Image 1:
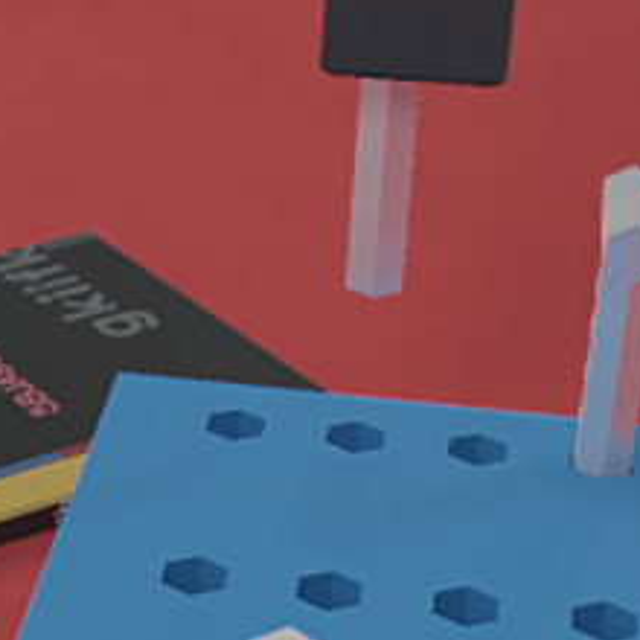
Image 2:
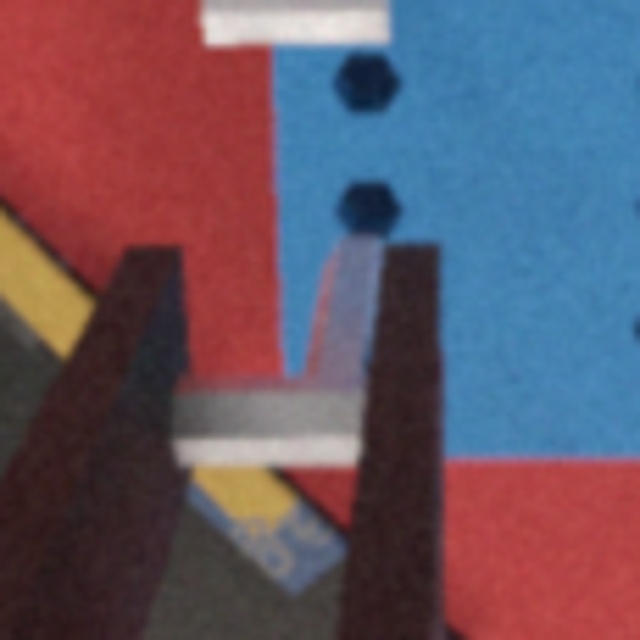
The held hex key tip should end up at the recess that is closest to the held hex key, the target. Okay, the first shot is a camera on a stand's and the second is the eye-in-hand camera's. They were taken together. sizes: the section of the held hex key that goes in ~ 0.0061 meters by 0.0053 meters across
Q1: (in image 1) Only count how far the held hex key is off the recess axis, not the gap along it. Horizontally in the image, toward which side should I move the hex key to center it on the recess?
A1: The left.
